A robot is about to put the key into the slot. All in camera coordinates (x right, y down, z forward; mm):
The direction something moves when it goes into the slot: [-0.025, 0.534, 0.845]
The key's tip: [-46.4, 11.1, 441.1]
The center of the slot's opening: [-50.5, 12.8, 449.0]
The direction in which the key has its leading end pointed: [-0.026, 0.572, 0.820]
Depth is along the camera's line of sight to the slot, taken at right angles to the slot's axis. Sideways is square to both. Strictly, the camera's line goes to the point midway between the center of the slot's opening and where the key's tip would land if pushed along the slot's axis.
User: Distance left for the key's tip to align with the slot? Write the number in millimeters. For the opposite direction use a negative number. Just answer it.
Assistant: 3
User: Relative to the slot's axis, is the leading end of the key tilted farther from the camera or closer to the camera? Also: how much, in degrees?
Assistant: closer, 3°
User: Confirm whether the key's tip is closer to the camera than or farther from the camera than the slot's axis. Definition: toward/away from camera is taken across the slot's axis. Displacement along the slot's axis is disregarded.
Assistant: closer
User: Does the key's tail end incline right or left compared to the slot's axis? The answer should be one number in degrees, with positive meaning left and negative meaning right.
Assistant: -1
